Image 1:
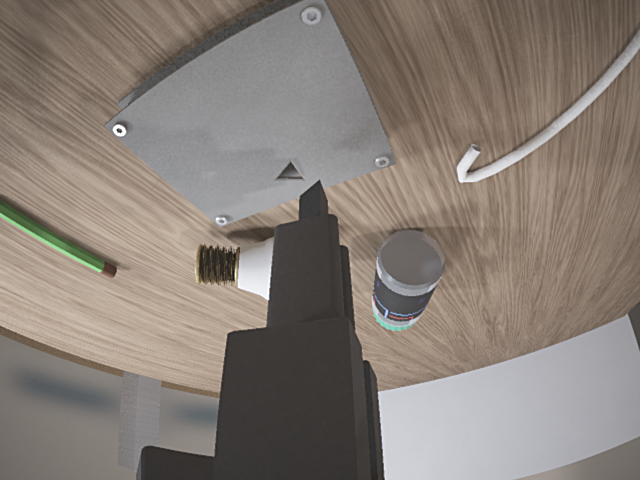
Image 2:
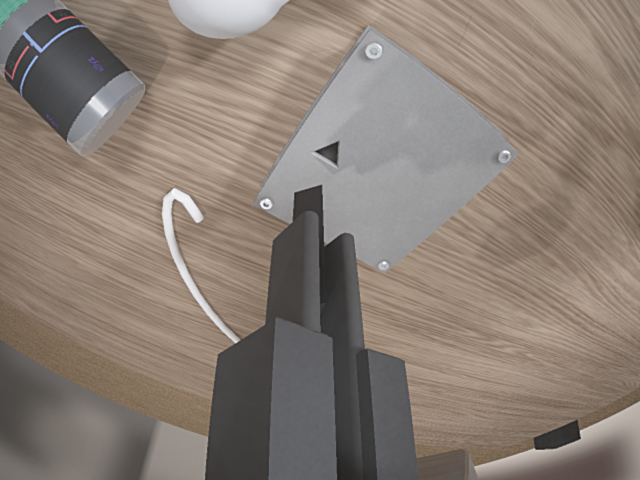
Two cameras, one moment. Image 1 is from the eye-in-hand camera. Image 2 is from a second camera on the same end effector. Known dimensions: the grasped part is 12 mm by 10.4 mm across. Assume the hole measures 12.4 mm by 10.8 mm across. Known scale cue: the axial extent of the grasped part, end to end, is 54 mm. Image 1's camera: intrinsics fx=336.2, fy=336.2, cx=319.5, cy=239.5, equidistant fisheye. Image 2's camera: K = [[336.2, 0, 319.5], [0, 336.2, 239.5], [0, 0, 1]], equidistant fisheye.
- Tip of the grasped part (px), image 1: (315, 191)
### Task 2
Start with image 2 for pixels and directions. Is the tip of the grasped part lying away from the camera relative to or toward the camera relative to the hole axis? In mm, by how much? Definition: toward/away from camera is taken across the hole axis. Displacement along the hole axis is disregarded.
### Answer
Away, 10.8 mm
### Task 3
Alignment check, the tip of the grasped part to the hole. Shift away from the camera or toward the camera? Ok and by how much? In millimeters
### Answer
Toward, 10.8 mm
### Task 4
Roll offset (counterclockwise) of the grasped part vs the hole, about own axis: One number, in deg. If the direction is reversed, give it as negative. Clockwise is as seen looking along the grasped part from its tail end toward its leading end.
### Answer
-9
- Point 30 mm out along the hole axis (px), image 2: (322, 195)
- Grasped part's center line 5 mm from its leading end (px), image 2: (311, 202)
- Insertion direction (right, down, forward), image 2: [0.10, -0.69, 0.72]
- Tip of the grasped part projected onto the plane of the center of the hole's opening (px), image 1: (313, 164)
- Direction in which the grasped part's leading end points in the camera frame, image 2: [-0.01, -0.75, 0.66]
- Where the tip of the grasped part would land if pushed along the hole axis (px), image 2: (315, 173)
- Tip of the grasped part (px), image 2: (311, 193)
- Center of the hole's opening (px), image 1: (290, 174)
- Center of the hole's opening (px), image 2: (329, 154)
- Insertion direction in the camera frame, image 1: [-0.06, -0.83, 0.55]
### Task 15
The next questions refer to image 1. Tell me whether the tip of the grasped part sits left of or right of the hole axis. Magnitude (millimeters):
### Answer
Right, 10.3 mm
